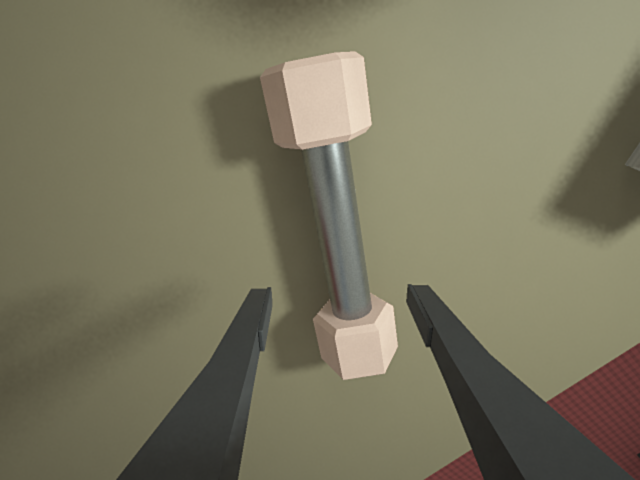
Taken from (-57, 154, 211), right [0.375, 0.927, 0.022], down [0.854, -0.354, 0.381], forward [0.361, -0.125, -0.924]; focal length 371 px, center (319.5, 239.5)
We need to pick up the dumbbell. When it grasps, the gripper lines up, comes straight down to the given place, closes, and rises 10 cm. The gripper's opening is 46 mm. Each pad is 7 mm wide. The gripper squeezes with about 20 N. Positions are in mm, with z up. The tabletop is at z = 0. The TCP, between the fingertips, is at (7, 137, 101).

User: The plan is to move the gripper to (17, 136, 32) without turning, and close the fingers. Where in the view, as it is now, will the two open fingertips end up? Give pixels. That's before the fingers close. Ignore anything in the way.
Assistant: (289, 243) and (377, 241)

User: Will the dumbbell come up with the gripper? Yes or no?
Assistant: No

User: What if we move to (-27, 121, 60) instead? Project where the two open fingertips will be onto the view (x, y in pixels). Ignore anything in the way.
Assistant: (211, 192) and (321, 190)

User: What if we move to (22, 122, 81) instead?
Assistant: (258, 312) and (370, 310)

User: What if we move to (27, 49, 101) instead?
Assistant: (86, 413) and (205, 410)

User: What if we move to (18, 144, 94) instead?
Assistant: (303, 303) and (427, 300)
